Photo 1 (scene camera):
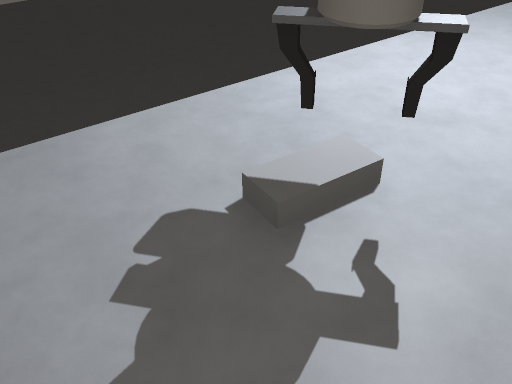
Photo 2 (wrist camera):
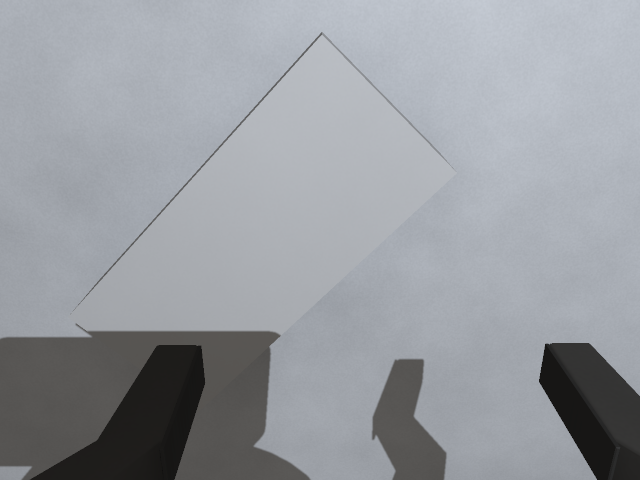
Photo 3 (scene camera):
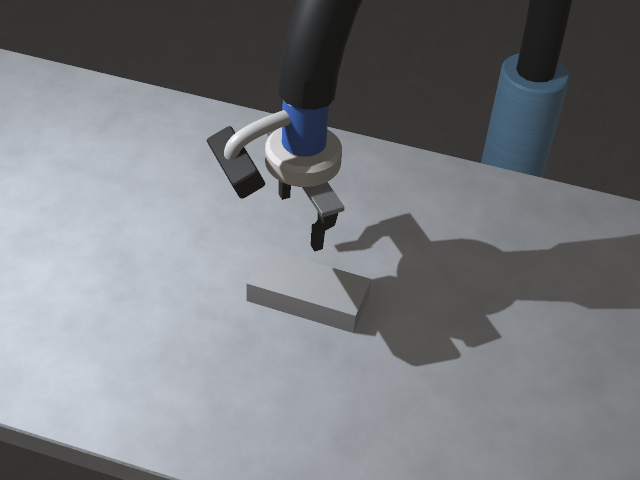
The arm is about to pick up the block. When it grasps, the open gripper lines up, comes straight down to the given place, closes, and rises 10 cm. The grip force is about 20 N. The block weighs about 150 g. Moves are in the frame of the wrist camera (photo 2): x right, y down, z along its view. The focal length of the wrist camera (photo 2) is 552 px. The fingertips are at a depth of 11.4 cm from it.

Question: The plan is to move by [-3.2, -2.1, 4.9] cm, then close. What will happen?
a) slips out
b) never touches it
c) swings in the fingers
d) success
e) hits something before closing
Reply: b

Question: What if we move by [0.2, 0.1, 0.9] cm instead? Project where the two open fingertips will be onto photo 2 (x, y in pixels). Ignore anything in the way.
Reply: [221, 357] and [535, 356]

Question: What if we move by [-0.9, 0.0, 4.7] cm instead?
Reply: [205, 327] and [444, 326]

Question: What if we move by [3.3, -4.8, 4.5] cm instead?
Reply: [351, 162] and [595, 161]
